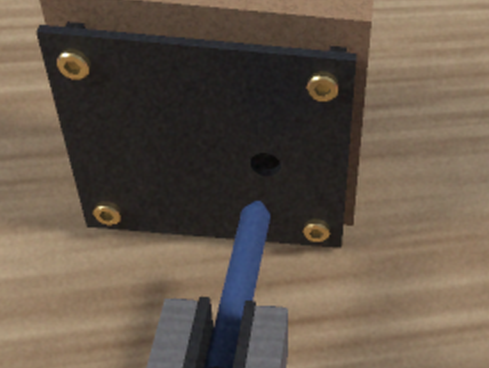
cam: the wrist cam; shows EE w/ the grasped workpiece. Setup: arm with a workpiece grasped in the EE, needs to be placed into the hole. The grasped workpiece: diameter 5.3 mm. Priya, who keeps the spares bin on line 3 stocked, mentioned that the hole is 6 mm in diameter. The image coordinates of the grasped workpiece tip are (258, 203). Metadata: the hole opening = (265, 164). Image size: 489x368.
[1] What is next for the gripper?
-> It's lined up and straight, so guide it straight in.
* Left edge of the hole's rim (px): (250, 161)
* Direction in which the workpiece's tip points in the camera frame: [0.06, -0.75, 0.66]
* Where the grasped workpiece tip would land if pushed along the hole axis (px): (265, 165)
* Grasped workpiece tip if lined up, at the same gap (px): (258, 202)
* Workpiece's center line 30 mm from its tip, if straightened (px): (234, 331)
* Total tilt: 1.5 degrees
